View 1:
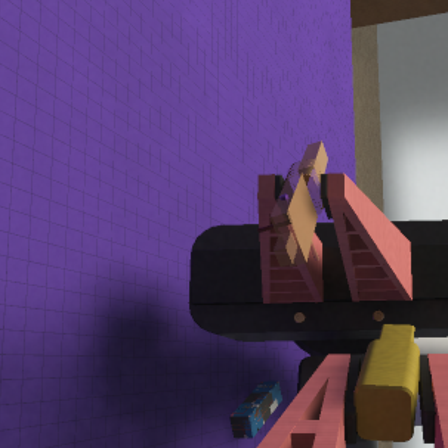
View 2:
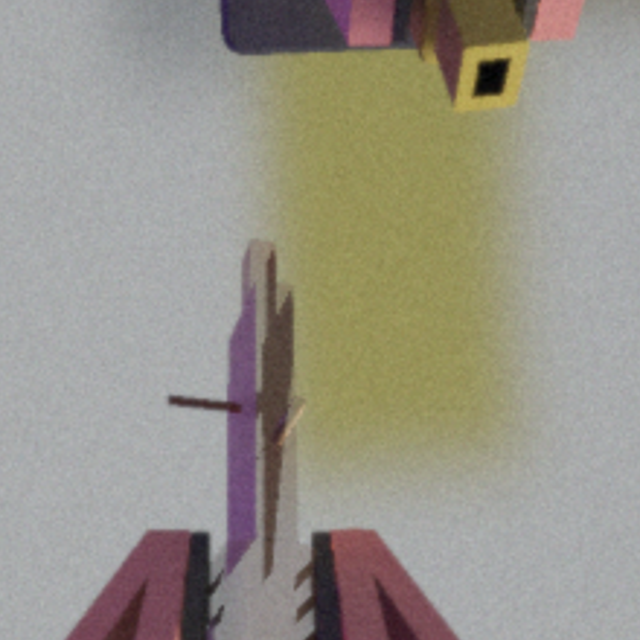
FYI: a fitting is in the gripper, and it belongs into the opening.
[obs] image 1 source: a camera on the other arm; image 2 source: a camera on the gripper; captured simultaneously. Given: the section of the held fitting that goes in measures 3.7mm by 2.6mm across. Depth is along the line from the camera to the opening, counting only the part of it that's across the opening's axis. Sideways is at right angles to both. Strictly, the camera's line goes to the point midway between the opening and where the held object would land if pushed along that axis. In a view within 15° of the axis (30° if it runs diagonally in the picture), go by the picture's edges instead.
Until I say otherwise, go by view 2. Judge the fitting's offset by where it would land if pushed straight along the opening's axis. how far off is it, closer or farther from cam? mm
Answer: farther, 8 mm
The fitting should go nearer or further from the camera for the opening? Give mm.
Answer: Nearer, 8 mm.
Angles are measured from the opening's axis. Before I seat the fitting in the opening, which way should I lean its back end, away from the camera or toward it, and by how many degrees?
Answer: Toward the camera, by 5 degrees.
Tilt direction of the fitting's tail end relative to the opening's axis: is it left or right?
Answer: Left
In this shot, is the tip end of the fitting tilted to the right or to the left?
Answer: It's tilted to the right.
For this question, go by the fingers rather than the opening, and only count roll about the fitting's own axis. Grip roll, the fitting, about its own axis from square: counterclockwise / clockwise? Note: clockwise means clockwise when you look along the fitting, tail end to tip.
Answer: Clockwise
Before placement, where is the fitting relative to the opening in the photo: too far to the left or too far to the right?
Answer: It's too far to the left.
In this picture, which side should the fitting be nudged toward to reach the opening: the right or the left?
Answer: It should be nudged toward the right.
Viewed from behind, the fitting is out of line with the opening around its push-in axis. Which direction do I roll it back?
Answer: Counterclockwise
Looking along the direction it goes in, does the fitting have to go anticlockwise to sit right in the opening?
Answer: Yes
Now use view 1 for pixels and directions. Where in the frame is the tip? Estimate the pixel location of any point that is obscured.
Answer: (283, 257)
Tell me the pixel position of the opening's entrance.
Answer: (398, 341)
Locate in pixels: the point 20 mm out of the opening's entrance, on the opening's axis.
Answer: (406, 300)
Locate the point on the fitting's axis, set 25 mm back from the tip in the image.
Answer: (298, 210)
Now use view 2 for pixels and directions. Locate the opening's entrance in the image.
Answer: (491, 78)
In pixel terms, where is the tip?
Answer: (258, 250)
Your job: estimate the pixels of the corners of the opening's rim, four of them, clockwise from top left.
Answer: (478, 60), (511, 57), (503, 94), (471, 98)
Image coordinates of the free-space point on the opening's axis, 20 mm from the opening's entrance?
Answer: (551, 232)
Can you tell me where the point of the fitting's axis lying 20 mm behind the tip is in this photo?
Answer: (259, 424)
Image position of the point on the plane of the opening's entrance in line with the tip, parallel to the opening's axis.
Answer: (253, 220)
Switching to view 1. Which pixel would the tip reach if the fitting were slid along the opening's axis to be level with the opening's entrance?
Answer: (276, 264)
